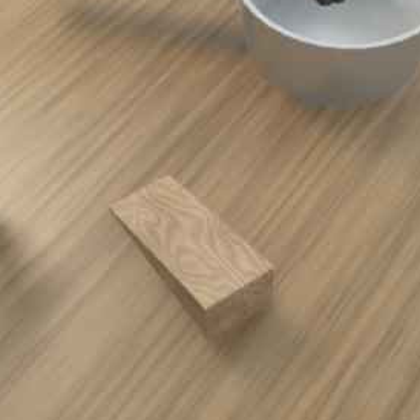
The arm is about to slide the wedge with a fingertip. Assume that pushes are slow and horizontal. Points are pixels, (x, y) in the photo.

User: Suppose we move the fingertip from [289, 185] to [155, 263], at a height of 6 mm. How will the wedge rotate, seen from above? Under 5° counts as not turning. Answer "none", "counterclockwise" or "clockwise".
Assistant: counterclockwise
